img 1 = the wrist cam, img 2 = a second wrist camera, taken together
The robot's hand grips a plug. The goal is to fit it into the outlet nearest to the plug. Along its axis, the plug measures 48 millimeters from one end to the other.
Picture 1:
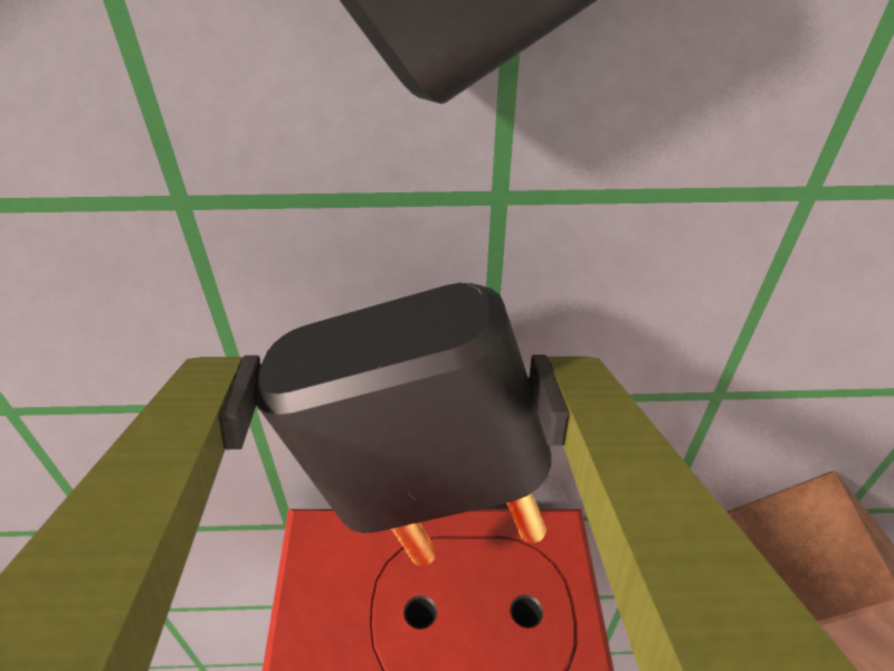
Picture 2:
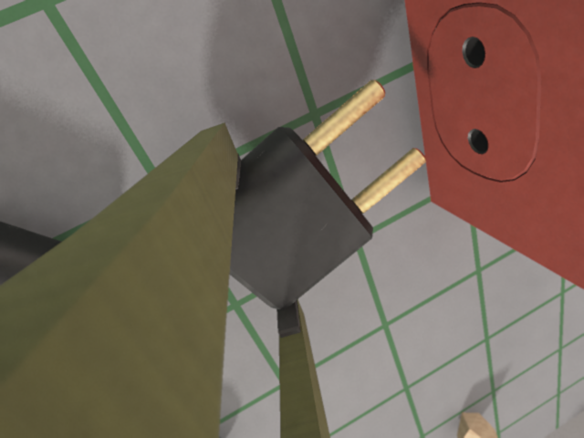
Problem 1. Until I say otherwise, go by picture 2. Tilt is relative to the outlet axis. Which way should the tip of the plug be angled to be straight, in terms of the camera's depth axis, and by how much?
Away from the camera, 13.1°
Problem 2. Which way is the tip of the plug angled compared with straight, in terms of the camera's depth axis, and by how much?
Toward the camera, 13.1°
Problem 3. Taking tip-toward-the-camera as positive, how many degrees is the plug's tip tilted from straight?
13.1 degrees
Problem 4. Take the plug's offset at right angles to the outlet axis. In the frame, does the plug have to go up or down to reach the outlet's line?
It has to go down in the frame.
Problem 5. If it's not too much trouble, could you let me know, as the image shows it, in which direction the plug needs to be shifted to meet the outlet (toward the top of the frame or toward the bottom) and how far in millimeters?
Toward the bottom of the frame, 2 mm
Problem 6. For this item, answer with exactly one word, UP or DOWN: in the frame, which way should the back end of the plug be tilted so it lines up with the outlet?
UP
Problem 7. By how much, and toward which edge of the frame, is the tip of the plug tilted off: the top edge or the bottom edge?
16.5° toward the top edge
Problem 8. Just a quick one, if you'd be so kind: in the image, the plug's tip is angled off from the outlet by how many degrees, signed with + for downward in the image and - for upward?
-16.5°
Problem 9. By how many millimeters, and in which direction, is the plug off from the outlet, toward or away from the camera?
5 mm away from the camera
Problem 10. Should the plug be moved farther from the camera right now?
No
